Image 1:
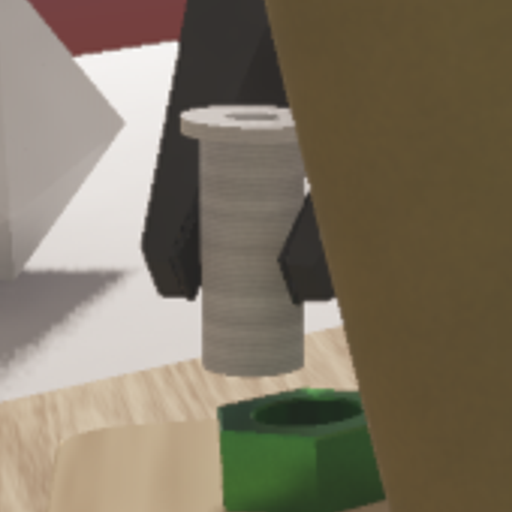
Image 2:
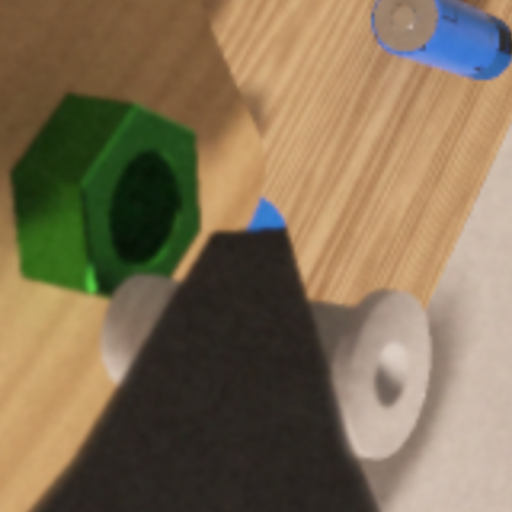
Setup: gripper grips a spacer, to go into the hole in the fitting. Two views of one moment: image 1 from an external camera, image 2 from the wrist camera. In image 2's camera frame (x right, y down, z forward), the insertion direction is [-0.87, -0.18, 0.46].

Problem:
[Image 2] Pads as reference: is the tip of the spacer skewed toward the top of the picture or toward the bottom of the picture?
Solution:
Down
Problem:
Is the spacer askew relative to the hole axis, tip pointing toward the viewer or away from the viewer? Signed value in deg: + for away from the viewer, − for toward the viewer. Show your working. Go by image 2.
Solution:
If it were straight, the spacer would be seen about 55° from end-on
It's seen about 53° from end-on
Its tail end leans 55 - 53 = 2° toward the viewer, so its tip points away from the viewer
So: 2
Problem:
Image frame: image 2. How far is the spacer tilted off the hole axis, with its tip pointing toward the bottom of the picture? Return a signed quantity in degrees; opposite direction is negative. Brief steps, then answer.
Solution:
Tip at (137, 331)
30 mm back along its center line: (374, 372)
If it were straight, that would be at (375, 387)
The difference has a component of 14.8 px toward the top of the picture
At about 9.87 px/mm, that's 14.8 / 9.87 = 1.5 mm
Its tail end leans asin(1.5 / 30) = 3° that way, so its tip points toward the bottom of the picture
So: 3
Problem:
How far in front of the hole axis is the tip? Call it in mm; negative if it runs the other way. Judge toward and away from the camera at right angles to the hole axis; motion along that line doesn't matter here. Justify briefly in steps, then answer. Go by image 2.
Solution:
Image 2: tip at (137, 331), hole at (147, 209)
Image 1: tip at (253, 364), hole at (308, 411)
Let g be the gap along the axis, d the offset away from image 2's camera, and s the offset downward in image 2
s ≈ 13.5 mm
In image 2 it looks 1.4 mm out along the axis: 0.82 g + 0.58 d - 0.03 s = 1.4
In image 1 it looks 6.4 mm out along the axis: 0.97 g - 0.15 d + 0.21 s = 6.4
Solving: g = 3.4 mm, d = -1.7 mm
So: 1.7
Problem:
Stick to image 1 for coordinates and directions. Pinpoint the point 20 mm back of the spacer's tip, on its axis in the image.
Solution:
(253, 211)
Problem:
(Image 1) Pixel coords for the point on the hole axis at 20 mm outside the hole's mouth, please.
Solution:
(299, 252)
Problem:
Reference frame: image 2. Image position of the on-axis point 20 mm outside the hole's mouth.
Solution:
(299, 238)
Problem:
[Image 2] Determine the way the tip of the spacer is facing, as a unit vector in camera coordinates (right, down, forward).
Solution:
[-0.86, -0.12, 0.49]
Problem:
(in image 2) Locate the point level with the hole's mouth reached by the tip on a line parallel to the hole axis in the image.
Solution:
(112, 325)
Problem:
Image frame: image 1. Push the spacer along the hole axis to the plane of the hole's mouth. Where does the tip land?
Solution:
(255, 389)
